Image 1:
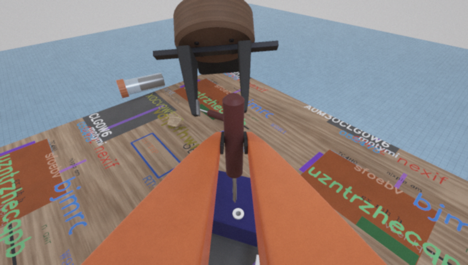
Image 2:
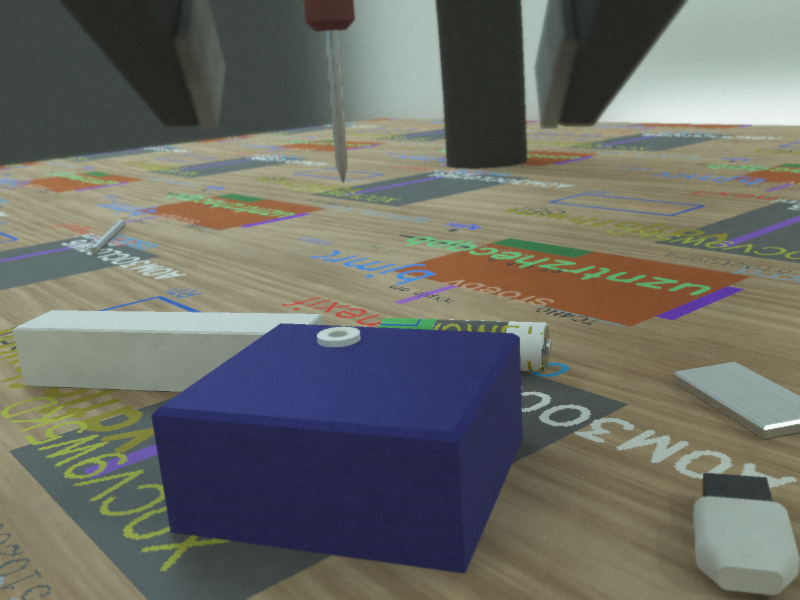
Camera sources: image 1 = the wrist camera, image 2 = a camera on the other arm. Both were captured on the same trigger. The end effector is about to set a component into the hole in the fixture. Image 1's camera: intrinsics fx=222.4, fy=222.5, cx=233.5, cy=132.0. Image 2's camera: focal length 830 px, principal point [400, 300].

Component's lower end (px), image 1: [234, 202]
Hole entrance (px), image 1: [238, 213]
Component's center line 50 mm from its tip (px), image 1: [234, 157]
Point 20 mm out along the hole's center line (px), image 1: [238, 200]
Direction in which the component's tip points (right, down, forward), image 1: [0.01, 0.77, 0.64]
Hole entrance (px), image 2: [338, 333]
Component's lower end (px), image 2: [343, 182]
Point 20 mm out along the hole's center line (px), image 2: [330, 251]
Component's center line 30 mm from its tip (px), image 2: [332, 50]
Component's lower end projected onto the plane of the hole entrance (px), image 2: [355, 319]
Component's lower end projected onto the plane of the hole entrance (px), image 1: [234, 224]
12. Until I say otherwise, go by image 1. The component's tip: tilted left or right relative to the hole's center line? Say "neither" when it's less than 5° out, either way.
neither
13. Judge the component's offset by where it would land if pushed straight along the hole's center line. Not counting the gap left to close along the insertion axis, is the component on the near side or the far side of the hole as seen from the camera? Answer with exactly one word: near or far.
near
